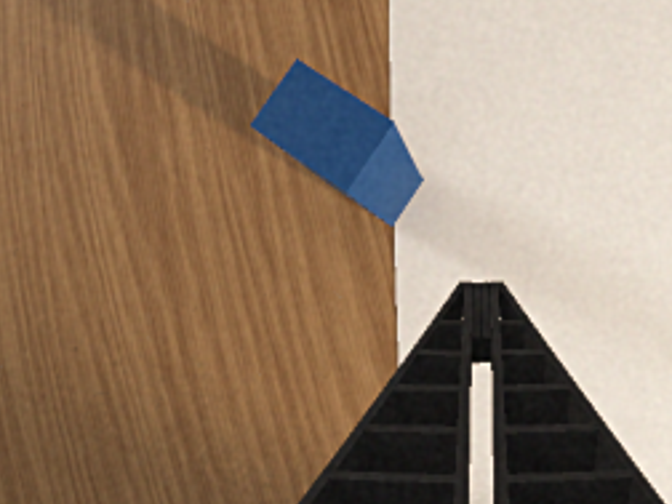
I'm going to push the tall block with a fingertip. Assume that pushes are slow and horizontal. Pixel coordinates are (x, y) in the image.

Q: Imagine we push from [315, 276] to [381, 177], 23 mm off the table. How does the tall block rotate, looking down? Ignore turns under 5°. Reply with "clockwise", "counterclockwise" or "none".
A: counterclockwise

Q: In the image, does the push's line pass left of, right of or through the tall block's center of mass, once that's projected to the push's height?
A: Right of it

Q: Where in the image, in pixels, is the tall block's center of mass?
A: [352, 158]
